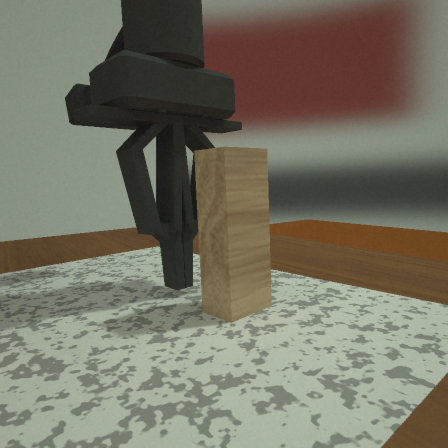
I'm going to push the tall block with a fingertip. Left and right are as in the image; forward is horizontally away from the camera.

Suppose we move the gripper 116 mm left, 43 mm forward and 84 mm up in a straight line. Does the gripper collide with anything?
No.
